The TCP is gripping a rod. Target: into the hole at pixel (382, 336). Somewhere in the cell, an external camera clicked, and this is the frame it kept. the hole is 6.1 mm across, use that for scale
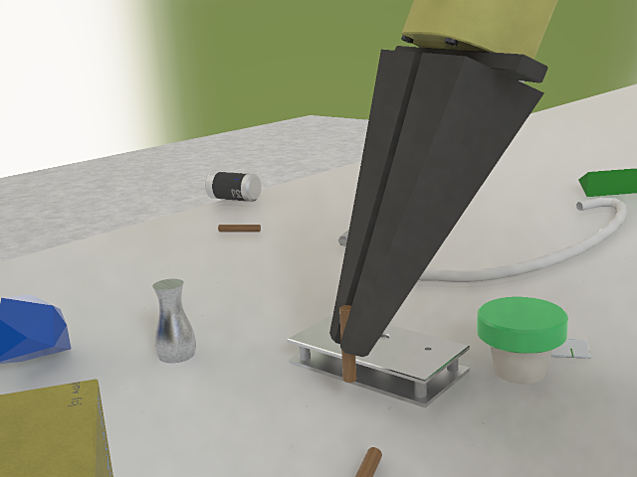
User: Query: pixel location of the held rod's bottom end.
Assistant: x=349, y=379
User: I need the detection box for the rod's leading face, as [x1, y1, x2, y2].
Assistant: [343, 376, 356, 383]
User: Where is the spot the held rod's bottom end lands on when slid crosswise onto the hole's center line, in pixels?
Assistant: x=382, y=336
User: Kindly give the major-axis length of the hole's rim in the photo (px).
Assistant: 13 px
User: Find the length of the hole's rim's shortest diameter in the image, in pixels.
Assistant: 6 px
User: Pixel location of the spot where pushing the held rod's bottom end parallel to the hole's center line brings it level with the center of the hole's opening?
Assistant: x=349, y=380
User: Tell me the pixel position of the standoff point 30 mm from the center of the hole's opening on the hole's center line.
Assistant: x=380, y=275
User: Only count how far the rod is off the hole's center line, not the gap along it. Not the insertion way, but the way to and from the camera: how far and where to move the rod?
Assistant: 40.7 mm farther from the camera
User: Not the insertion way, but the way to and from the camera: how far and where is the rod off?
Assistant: 40.7 mm too close to the camera
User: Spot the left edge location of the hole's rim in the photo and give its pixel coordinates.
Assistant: x=376, y=336
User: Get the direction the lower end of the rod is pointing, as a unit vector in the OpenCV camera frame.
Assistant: [0.05, 0.95, 0.30]
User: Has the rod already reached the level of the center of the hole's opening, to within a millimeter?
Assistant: Yes
